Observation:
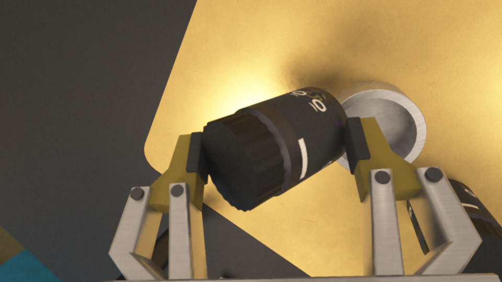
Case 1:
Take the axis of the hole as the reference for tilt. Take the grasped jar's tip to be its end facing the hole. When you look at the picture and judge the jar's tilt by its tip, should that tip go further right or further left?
The tip should go further left.

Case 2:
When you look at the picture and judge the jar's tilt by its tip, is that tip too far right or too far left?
The tip is too far right.

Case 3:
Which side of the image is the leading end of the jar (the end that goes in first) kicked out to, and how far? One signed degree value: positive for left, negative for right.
-32.7°

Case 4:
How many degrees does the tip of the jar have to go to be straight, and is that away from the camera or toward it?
2.2°, away from the camera

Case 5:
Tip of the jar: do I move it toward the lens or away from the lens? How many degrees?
Away from the lens, 2.2°

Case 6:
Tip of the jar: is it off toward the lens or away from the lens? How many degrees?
Toward the lens, 2.2°

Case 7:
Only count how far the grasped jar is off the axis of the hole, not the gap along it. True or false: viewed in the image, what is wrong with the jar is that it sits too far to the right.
False

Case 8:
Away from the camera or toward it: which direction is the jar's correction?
Away from the camera.
